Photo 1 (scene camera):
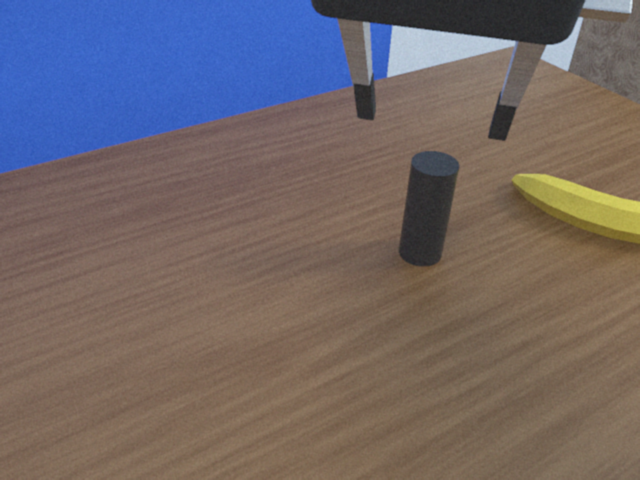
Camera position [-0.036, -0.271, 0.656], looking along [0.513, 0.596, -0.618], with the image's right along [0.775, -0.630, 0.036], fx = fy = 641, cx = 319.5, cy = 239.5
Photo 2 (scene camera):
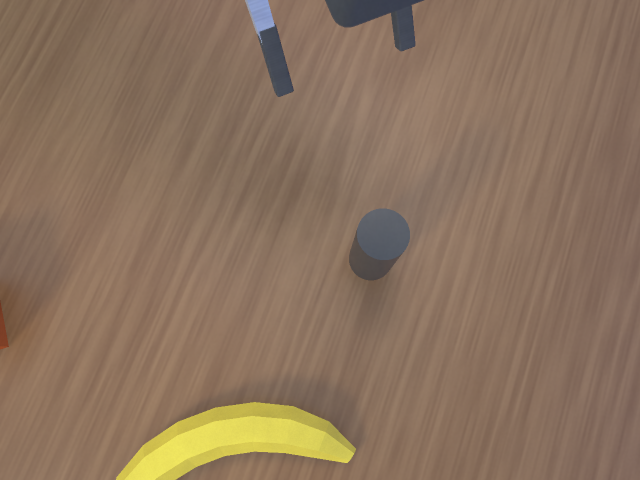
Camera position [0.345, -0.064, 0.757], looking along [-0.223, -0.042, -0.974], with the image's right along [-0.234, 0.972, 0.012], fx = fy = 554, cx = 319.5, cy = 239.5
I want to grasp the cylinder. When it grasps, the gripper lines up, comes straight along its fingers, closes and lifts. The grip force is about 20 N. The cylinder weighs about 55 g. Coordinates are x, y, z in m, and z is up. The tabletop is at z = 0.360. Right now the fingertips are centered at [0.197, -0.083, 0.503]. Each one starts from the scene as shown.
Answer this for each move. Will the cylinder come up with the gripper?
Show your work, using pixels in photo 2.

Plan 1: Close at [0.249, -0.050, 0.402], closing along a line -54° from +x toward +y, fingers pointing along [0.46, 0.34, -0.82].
Open fingertips: [328, 244] and [408, 212]
Their height above the table: 0.042 m
Way in: clear.
The fingers overlap it by 0.007 m from their tips.
They meet a corner or a slope.
That's too steep for friction to hold.
Answer: No.

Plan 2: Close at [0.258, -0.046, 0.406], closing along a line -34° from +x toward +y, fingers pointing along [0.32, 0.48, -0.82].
Open fingertips: [339, 270] and [403, 212]
Their height above the table: 0.046 m
Way in: clear.
The fingers overlap it by 0.023 m from their tips.
Width at the pads: 0.030 m
Once gripped, the pads press on it about 10° from head-on.
Weight: about 55 g
Center of mass: [376, 247]
The pads can hold that.
Answer: Yes.

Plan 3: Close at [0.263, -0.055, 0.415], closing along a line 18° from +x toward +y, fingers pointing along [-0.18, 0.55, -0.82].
Open fingertips: [353, 199] and [361, 288]
Their height above the table: 0.055 m
Way in: clear.
The fingers overlap it by 0.006 m from their tips.
They meet a corner or a slope.
That's too steep for friction to hold.
Answer: No.

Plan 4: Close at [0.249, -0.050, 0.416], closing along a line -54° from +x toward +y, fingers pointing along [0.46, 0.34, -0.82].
Open fingertips: [328, 239] and [411, 206]
Their height above the table: 0.056 m
Way in: clear.
The fingers overlap it by 0.007 m from their tips.
They meet a corner or a slope.
That's too steep for friction to hold.
Answer: No.

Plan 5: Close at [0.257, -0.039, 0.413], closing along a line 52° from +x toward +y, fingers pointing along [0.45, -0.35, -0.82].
Open fingertips: [355, 205] and [413, 274]
Their height above the table: 0.053 m
Way in: clear.
The fingers overlap it by 0.024 m from their tips.
Width at the pads: 0.030 m
Once gripped, the pads press on it about 10° from head-on.
Weight: about 55 g
Center of mass: [376, 247]
The pads can hold that.
Answer: Yes.

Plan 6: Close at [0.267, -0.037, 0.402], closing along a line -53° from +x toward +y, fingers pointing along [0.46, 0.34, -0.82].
Open fingertips: [341, 276] and [422, 241]
Their height above the table: 0.042 m
Way in: clear.
The fingers overlap it by 0.042 m from their tips.
Width at the pads: 0.031 m
Once gripped, the pads press on it head-on.
Weight: about 55 g
Center of mass: [376, 247]
The pads can hold that.
Answer: Yes.
